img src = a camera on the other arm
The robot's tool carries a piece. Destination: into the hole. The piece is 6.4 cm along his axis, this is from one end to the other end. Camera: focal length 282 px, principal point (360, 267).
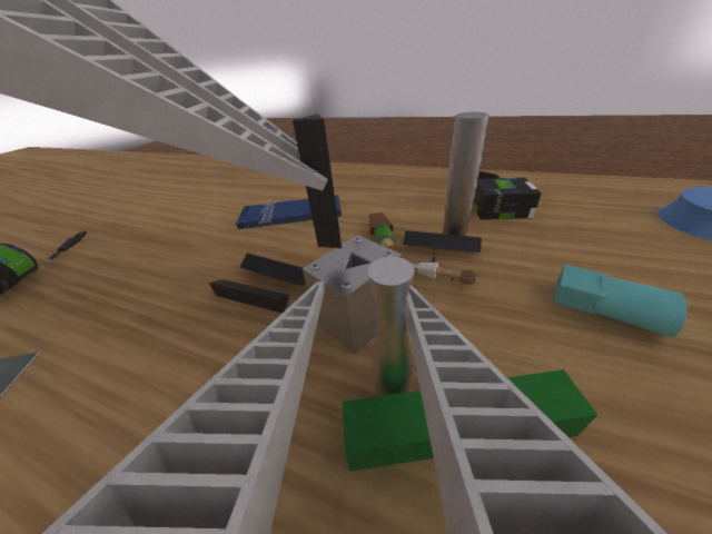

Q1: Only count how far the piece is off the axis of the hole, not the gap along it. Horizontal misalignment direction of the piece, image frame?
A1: left

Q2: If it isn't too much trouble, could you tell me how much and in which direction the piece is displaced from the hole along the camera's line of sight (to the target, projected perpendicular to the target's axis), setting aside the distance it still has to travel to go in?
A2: 2.9 mm away from the camera

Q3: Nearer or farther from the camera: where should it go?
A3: nearer

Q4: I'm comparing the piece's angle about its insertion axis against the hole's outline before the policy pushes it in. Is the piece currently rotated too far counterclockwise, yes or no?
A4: No.

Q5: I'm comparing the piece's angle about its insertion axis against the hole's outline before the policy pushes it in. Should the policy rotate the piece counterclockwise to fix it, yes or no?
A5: Yes.

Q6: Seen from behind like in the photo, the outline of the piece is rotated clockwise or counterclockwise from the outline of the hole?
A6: clockwise
